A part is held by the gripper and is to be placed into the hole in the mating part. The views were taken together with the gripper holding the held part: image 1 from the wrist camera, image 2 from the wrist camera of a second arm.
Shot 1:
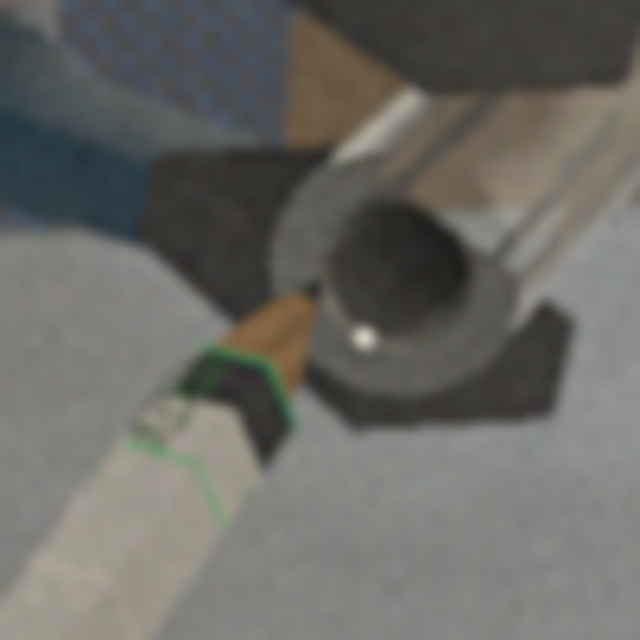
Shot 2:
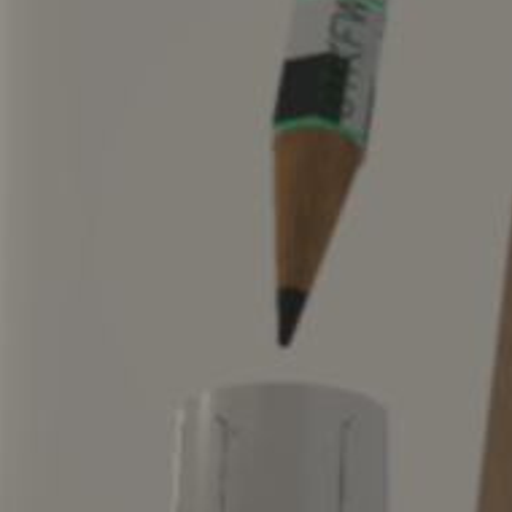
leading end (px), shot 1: x=318, y=283
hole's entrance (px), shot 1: x=394, y=274
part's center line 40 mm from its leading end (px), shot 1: x=86, y=601
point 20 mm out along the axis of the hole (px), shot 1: x=292, y=376
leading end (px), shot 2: x=283, y=345
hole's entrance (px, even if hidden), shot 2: x=284, y=417
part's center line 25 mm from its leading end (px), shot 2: x=332, y=62
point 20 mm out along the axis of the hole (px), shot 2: x=290, y=180
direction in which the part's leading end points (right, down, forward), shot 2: [-0.13, 0.89, -0.43]
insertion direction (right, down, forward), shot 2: [0.00, 0.91, -0.42]
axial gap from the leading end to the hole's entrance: 5 mm
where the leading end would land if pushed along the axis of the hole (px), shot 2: x=282, y=402
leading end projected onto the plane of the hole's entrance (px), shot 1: x=340, y=261
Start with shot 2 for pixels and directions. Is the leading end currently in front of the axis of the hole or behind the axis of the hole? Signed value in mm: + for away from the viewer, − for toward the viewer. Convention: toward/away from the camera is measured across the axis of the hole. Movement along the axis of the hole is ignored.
-3
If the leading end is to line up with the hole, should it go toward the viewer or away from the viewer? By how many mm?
away, 3 mm
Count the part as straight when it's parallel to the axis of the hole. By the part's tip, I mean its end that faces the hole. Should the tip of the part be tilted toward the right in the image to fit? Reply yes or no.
yes
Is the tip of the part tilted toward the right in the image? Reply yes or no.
no
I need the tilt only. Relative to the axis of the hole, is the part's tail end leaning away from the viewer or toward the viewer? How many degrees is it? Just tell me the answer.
away, 0.7°
